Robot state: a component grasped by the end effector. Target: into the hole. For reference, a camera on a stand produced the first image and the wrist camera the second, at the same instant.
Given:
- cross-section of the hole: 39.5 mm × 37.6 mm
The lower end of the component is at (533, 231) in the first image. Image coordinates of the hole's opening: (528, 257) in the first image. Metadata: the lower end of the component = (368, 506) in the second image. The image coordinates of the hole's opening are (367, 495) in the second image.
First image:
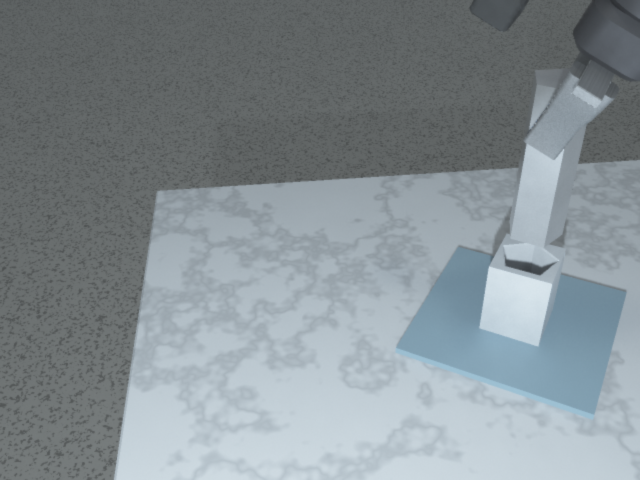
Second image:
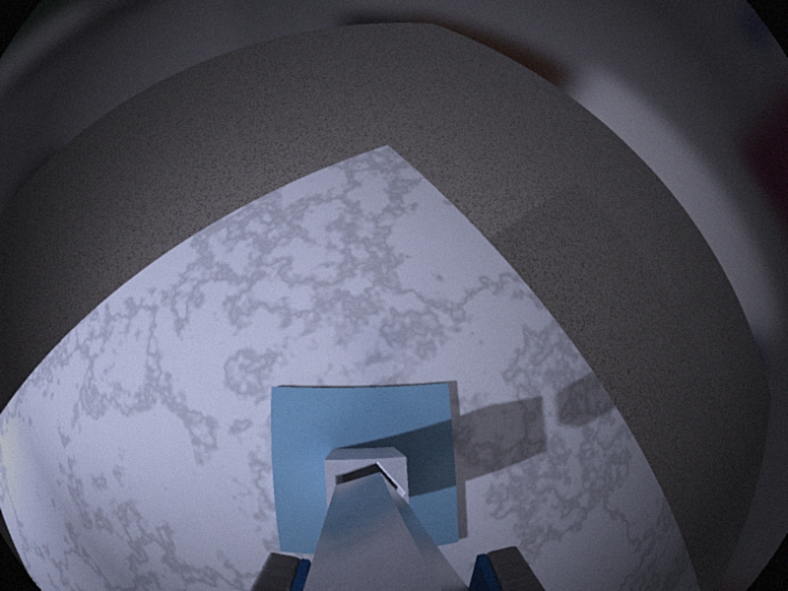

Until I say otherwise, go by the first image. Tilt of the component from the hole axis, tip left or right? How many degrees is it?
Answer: 0°
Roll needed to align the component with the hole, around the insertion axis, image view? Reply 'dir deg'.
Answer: ccw 2
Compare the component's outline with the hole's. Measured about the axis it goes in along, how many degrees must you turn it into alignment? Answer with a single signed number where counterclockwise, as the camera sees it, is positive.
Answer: +2 degrees
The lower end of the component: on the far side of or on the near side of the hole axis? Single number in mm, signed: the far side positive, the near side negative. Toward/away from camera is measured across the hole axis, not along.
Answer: 0
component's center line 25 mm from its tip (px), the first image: (539, 201)
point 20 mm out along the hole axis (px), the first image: (532, 235)
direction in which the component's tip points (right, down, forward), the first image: [0.01, 0.82, 0.57]
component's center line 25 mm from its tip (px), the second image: (371, 523)
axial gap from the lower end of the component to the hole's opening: 23 mm
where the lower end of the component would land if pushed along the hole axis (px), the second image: (367, 495)
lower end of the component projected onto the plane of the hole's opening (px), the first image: (528, 257)
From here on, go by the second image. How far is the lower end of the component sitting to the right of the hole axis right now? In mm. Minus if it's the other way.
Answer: 0
